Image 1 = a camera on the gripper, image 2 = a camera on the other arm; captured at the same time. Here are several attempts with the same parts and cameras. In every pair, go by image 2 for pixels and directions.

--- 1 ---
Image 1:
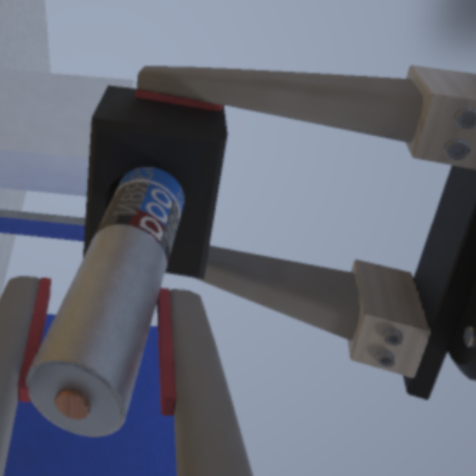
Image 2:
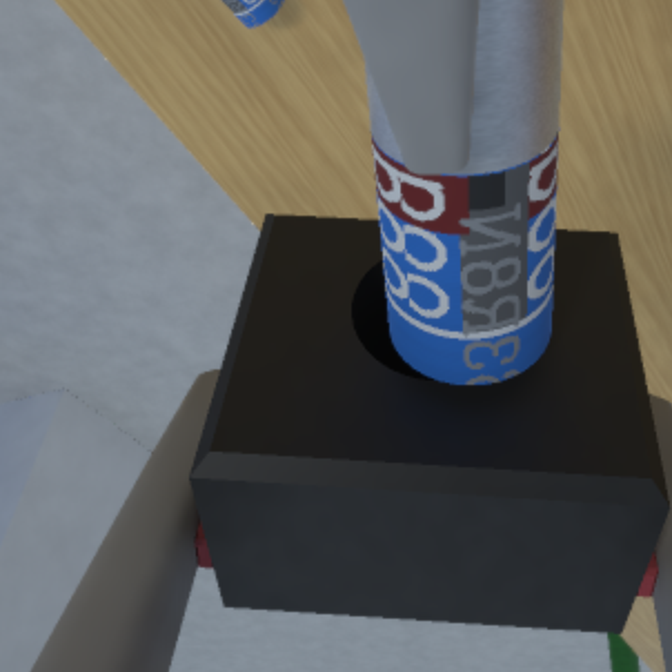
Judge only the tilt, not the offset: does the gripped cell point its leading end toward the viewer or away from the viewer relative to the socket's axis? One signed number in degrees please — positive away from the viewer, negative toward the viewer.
-6
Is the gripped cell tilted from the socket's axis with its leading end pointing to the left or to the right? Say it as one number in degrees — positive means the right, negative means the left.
+5
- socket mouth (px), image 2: (435, 307)
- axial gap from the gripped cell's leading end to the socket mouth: 1 mm

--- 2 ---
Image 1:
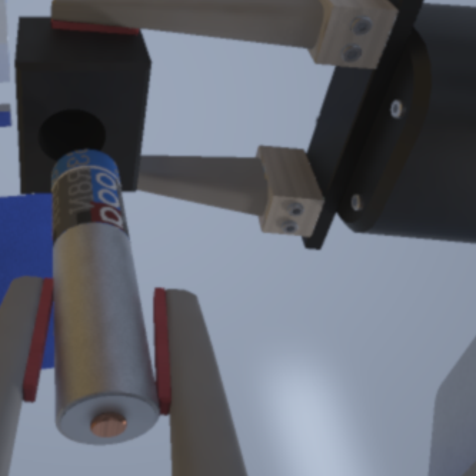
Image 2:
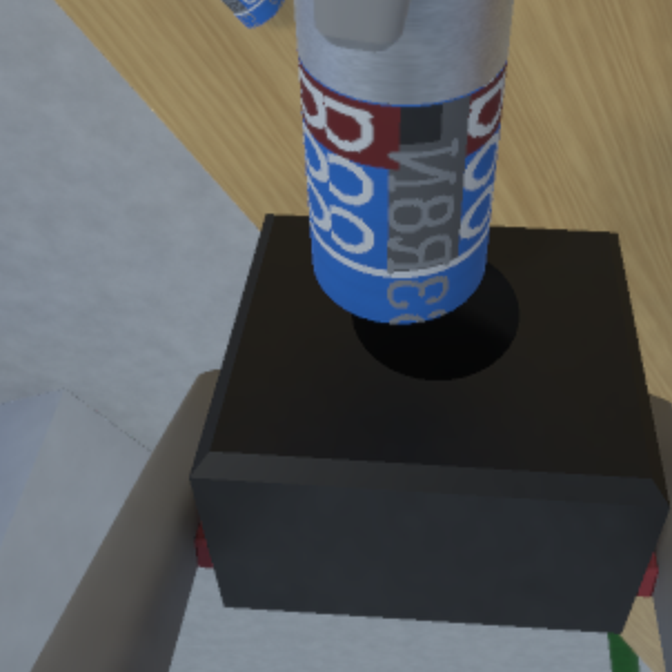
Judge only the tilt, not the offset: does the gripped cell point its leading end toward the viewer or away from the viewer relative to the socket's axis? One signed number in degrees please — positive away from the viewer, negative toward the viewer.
0
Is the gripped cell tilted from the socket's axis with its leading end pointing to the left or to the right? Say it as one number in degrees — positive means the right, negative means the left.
0
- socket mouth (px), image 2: (435, 307)
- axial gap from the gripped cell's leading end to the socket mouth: 12 mm

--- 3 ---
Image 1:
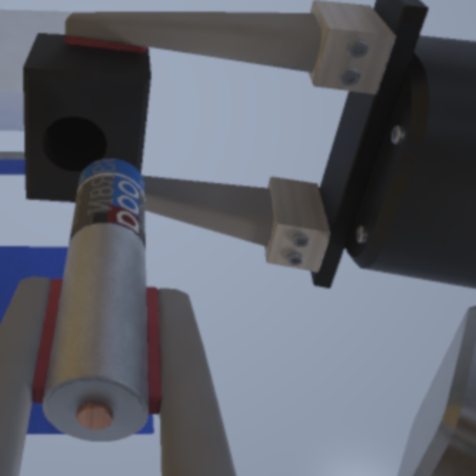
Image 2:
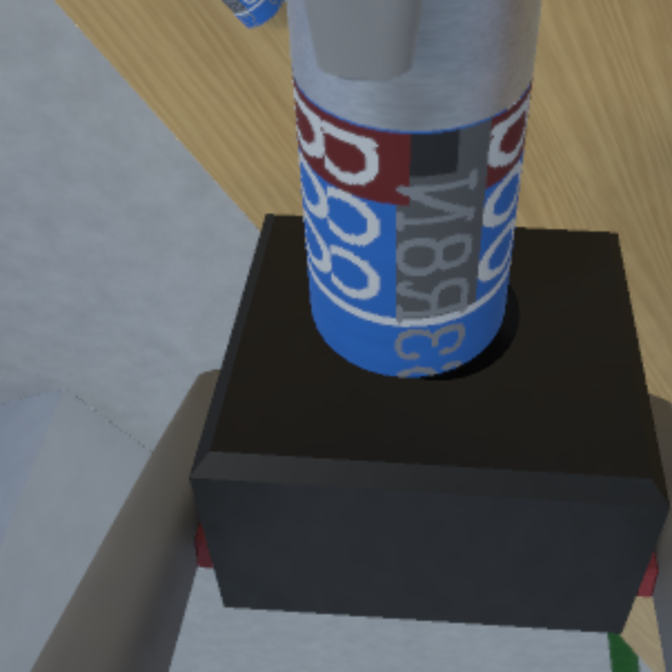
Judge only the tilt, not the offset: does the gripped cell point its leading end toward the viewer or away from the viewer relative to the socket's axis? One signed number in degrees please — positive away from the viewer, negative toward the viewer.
-1
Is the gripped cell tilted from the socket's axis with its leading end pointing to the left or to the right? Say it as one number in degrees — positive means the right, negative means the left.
0
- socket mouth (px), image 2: (435, 307)
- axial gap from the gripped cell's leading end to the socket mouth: 16 mm

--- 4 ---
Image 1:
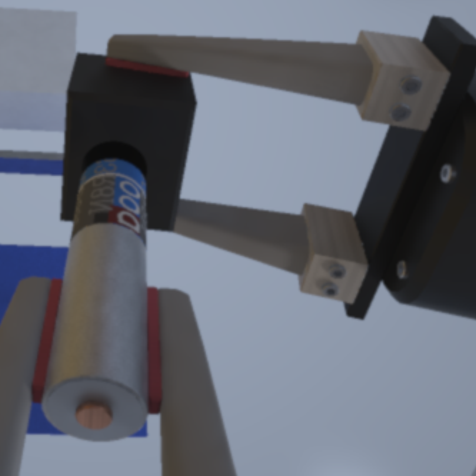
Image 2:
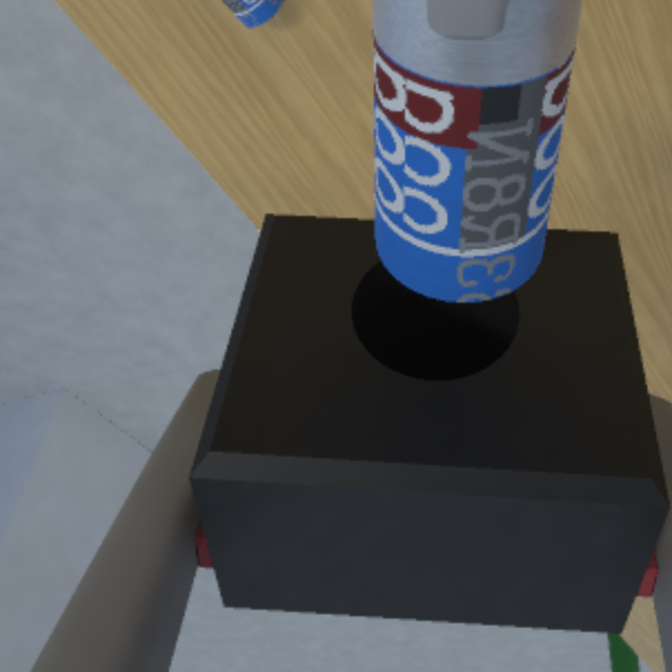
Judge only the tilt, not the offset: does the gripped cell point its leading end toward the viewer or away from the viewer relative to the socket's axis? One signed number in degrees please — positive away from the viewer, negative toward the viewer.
0
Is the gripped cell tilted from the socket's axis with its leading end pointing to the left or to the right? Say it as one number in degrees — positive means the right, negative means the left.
0
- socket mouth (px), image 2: (435, 307)
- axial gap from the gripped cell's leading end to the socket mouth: 12 mm

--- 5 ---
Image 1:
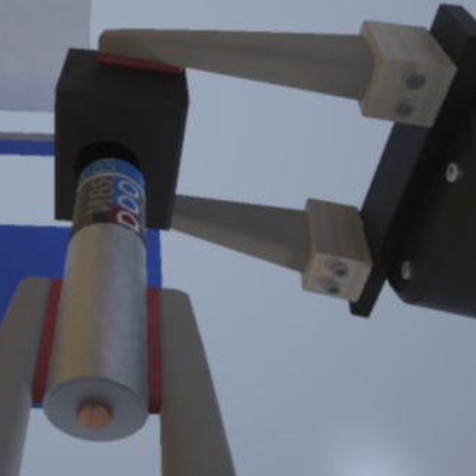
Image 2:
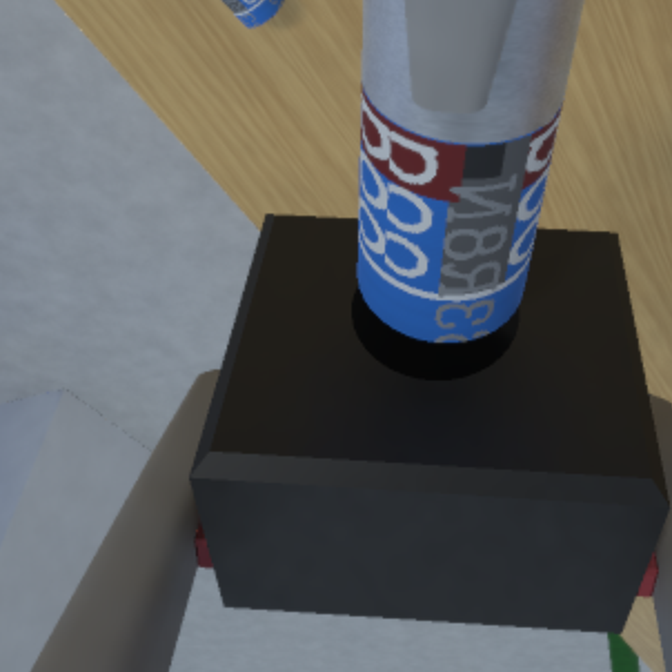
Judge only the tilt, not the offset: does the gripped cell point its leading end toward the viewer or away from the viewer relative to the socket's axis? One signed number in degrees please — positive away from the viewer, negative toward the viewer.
+1
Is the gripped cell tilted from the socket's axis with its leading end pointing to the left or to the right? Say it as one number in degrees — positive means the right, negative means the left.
-2
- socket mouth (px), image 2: (435, 307)
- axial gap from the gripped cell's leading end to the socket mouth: 8 mm

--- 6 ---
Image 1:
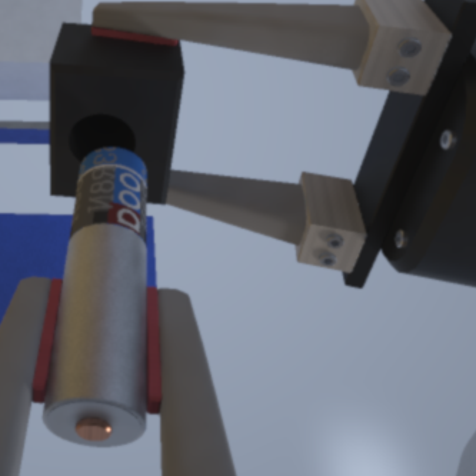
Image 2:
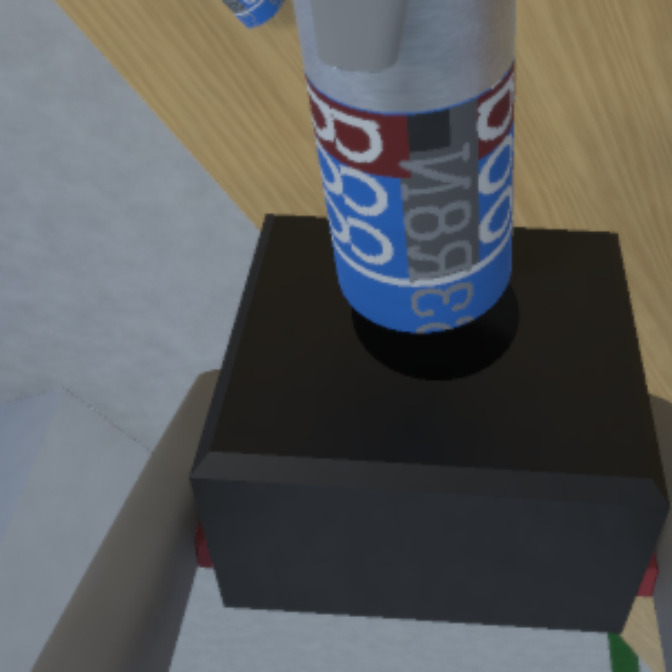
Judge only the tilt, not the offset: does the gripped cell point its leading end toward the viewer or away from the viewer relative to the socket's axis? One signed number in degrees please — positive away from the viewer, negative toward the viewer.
0
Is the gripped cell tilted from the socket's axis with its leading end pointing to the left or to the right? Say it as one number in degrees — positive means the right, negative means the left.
+4
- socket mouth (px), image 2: (435, 307)
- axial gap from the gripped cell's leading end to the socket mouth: 12 mm
